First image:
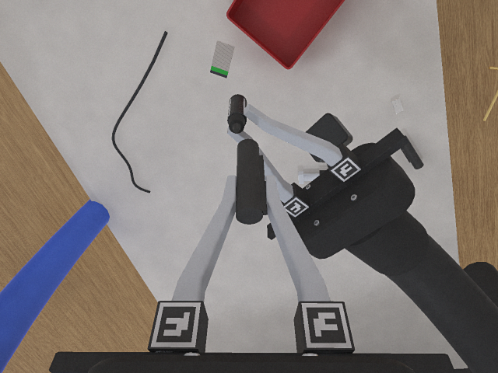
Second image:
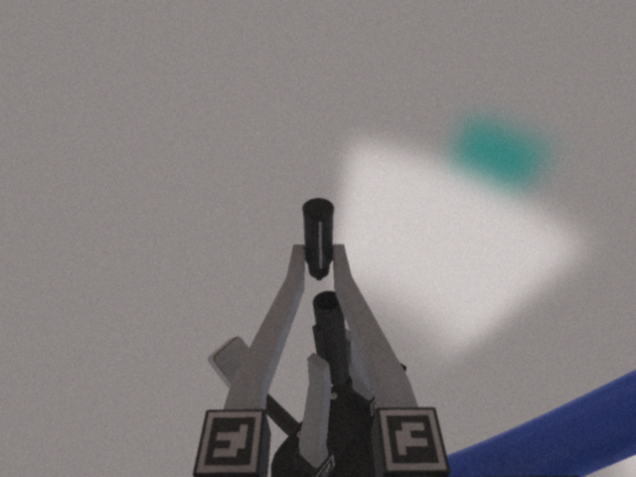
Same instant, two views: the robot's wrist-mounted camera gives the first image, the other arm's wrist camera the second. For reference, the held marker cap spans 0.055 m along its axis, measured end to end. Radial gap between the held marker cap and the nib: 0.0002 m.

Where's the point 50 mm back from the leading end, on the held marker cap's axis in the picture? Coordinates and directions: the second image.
[335, 367]
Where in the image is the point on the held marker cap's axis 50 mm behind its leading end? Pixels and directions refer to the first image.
[249, 208]
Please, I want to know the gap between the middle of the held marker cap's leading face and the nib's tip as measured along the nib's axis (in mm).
1.1 mm
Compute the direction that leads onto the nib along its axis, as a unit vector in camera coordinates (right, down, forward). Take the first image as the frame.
[0.00, -0.63, 0.77]
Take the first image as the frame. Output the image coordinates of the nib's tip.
[236, 130]
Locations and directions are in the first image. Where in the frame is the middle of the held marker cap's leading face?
[248, 147]
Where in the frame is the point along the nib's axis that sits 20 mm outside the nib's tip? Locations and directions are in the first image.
[235, 147]
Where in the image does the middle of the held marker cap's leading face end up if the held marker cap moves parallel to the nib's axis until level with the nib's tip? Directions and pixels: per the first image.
[248, 146]
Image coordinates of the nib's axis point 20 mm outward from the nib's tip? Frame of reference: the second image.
[319, 305]
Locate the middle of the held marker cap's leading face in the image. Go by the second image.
[327, 300]
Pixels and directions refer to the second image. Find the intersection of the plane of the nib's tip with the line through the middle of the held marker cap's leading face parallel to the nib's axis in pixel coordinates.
[327, 299]
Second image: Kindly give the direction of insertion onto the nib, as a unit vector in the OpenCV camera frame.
[-0.01, -0.75, -0.66]
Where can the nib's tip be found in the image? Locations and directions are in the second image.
[319, 278]
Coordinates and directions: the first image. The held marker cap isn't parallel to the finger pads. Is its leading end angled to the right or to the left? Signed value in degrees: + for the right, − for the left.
-1.1
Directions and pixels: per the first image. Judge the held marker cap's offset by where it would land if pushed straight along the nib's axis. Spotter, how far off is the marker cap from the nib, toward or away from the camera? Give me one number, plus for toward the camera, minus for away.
-11.0 mm
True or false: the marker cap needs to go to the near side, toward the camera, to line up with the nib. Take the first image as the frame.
True
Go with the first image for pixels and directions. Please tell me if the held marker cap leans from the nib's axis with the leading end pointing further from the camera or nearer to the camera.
Nearer
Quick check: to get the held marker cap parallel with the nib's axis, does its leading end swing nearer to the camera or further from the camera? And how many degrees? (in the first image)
Further, 7.3 degrees
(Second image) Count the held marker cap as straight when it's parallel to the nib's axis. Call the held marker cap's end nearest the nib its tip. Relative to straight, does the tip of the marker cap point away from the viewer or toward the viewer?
away
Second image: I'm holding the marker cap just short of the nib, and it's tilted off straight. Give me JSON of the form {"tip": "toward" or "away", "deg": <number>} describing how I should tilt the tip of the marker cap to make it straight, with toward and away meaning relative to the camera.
{"tip": "toward", "deg": 5.2}
